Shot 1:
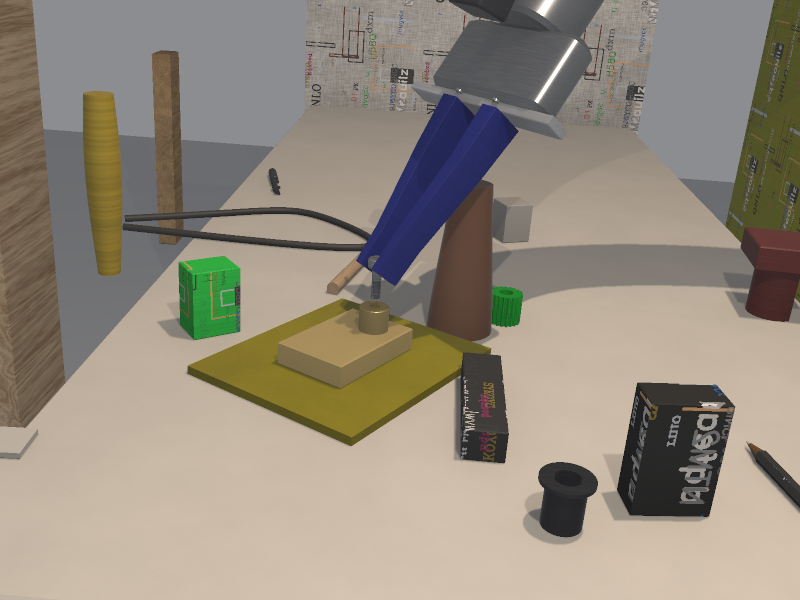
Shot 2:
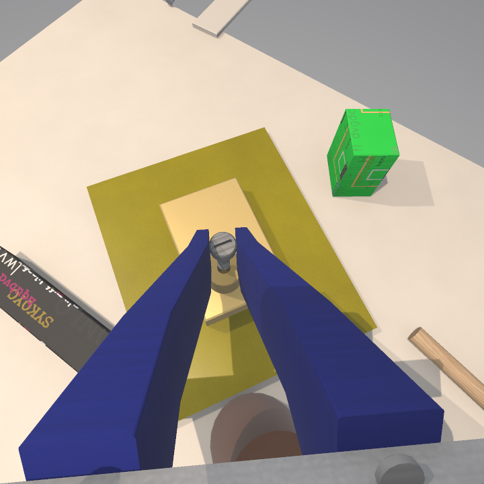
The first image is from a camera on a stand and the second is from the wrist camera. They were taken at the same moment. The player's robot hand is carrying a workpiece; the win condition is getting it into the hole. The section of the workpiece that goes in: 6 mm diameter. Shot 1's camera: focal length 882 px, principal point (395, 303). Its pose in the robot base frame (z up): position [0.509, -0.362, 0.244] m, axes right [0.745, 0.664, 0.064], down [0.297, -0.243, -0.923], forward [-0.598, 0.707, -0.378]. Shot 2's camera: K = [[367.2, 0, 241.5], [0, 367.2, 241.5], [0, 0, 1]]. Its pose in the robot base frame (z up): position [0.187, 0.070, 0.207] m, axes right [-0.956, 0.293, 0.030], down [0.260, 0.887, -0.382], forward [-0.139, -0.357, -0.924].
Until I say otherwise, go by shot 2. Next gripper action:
It's lined up and straight, so slide it straight in.

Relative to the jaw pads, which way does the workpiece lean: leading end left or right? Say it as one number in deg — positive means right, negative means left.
0

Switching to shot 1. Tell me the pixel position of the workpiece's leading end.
(375, 297)

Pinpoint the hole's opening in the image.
(374, 306)

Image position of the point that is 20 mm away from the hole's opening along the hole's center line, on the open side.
(376, 275)

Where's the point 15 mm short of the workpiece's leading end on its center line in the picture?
(376, 275)

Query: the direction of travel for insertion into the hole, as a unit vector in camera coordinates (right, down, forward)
[-0.06, 0.92, 0.38]

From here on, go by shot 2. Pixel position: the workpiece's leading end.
(223, 264)

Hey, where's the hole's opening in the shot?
(223, 267)

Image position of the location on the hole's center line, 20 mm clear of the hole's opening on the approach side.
(223, 252)

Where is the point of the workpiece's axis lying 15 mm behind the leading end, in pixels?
(223, 253)

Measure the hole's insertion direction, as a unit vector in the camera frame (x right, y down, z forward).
[-0.03, 0.38, 0.92]

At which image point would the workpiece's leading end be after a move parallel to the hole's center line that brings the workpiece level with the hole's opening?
(223, 267)

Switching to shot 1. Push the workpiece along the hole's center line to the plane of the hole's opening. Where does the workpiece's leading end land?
(374, 306)
